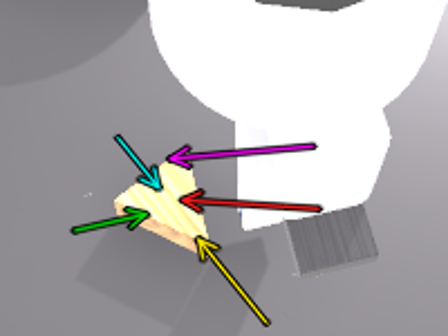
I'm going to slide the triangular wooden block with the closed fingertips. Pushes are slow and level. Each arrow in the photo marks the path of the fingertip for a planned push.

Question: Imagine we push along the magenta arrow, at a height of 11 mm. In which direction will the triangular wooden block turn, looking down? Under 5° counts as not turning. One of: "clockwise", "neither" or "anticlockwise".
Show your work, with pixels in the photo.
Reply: The push goes from [313, 146] to [170, 158].
In the photo, it goes mostly left.
The center of mass is at [170, 204].
The push's line passes above the center of mass.
Pushing left, above the center of mass, turns it counterclockwise.
Answer: anticlockwise
